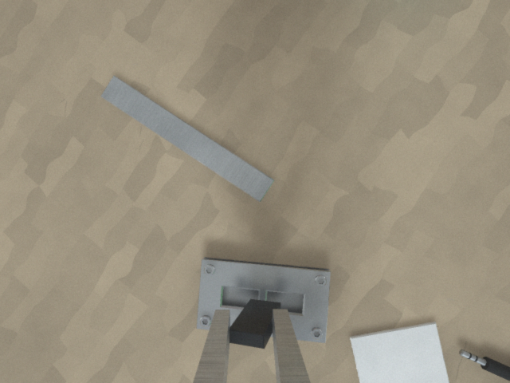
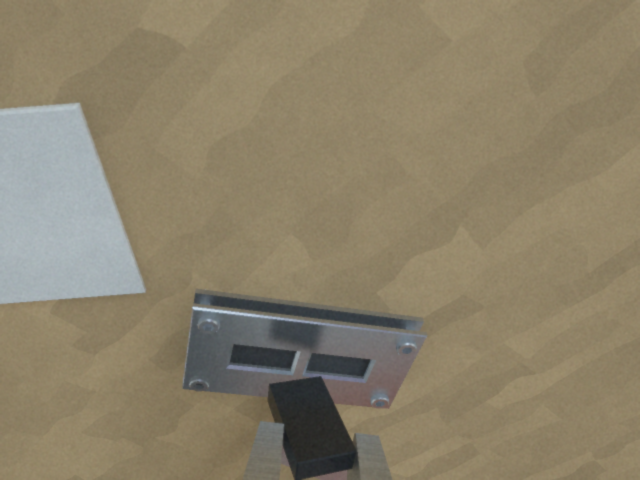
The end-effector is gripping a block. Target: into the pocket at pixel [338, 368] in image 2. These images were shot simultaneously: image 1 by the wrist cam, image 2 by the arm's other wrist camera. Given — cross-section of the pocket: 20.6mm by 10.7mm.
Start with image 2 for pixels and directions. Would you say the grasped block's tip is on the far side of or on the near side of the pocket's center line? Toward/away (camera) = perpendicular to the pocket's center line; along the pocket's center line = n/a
near side

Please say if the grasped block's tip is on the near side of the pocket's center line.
yes
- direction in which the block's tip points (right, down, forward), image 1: [0.33, -0.18, 0.93]
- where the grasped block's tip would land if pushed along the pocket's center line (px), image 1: (266, 301)

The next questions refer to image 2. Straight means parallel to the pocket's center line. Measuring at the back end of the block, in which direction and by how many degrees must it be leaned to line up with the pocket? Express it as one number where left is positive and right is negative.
+16.1°

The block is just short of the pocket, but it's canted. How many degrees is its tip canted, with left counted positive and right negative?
+16.1°
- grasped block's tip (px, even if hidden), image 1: (265, 306)
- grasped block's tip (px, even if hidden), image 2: (294, 387)
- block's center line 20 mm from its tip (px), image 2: (313, 436)

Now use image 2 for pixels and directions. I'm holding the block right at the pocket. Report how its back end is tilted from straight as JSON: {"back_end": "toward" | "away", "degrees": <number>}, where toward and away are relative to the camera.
{"back_end": "toward", "degrees": 8.3}

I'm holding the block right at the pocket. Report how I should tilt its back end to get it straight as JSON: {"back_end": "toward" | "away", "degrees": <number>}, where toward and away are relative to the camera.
{"back_end": "away", "degrees": 8.3}
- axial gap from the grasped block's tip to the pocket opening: 9.5 mm
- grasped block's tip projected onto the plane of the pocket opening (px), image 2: (293, 363)

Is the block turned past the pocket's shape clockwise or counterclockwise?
counterclockwise

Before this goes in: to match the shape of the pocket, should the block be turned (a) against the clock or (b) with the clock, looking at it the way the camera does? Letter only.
b

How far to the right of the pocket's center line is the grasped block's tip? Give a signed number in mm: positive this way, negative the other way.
-14.8

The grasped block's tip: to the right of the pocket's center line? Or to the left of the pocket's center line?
left
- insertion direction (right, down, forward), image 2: [-0.05, -0.64, 0.77]
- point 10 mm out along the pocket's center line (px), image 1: (237, 303)
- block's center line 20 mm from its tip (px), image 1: (253, 326)
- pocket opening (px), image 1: (240, 298)
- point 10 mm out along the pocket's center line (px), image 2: (341, 393)
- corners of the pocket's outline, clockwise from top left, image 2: (312, 354), (372, 361), (364, 381), (305, 374)
